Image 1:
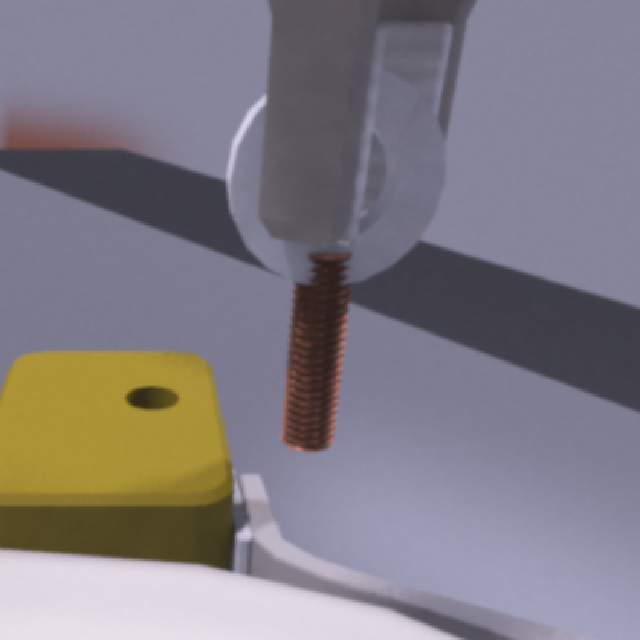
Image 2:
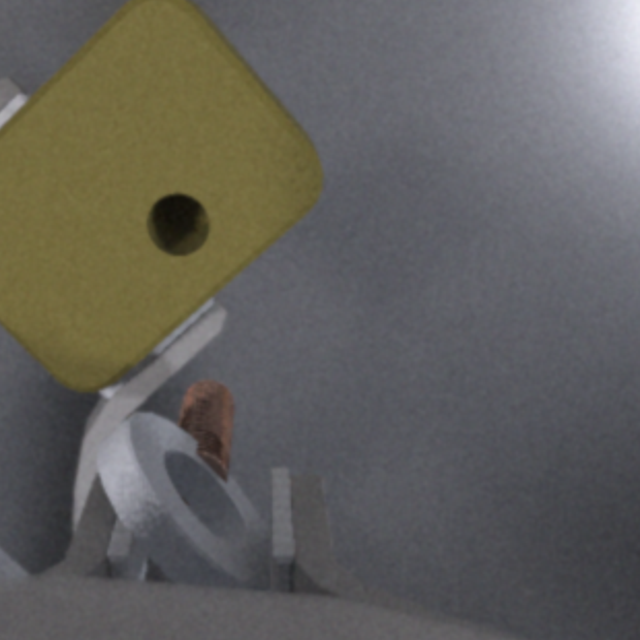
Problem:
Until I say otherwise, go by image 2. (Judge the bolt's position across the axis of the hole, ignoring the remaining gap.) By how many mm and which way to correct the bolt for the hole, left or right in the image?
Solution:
8 mm left

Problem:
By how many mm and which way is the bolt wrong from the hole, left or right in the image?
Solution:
8 mm right

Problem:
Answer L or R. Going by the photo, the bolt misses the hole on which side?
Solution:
R

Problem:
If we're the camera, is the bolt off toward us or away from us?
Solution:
away from us
